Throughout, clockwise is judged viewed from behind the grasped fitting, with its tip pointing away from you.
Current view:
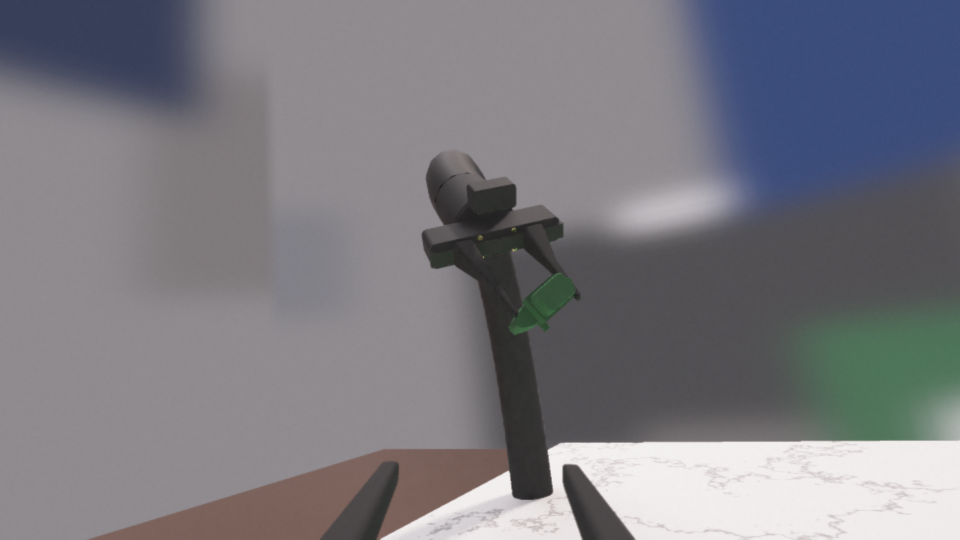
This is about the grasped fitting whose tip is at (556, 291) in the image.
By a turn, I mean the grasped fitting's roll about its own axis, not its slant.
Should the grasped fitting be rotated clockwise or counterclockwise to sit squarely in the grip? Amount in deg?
Counterclockwise, 24 degrees
